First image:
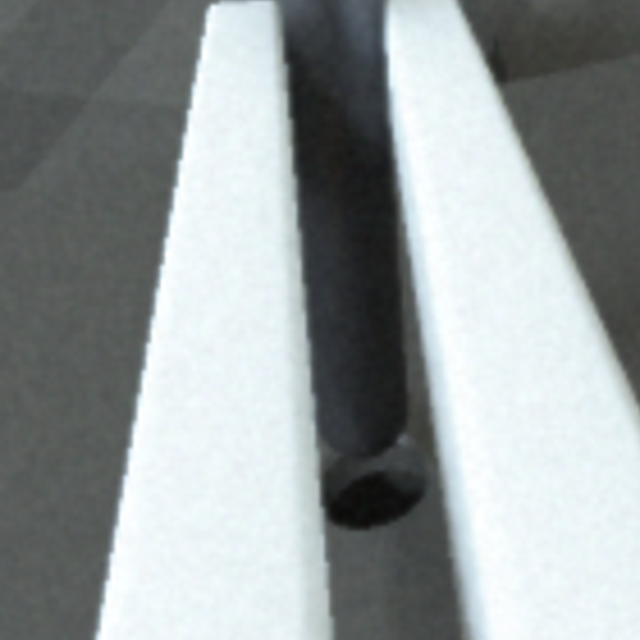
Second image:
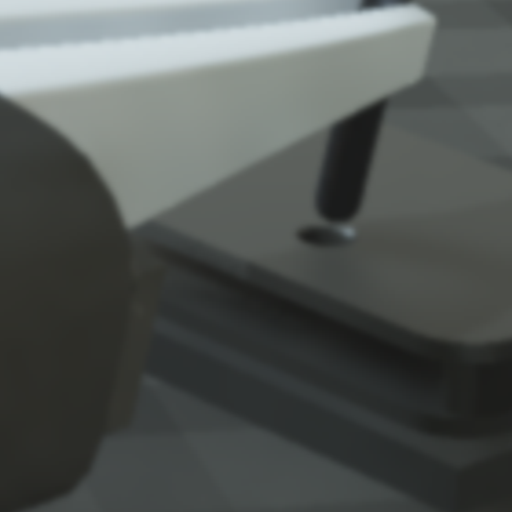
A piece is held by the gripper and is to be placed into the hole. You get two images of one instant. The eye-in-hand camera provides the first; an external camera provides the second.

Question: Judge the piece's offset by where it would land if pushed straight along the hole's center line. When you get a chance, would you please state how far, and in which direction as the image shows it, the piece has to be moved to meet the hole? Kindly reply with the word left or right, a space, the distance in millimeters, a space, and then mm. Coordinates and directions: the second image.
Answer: left 1 mm

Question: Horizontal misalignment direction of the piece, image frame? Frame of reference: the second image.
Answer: right

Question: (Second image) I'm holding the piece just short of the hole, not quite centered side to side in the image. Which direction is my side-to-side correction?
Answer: Leftward.

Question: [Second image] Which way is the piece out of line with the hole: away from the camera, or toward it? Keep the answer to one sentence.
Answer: It is out of line away from the camera.

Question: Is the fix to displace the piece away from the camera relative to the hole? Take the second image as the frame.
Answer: No

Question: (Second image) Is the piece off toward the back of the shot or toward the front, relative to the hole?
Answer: Toward the back

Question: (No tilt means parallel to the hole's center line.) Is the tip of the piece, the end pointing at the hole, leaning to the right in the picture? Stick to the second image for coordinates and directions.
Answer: No

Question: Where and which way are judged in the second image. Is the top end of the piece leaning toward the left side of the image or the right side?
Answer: Right side

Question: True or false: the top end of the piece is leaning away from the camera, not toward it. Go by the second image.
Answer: False

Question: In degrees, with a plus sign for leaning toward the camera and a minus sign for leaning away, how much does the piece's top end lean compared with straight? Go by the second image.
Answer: +8°
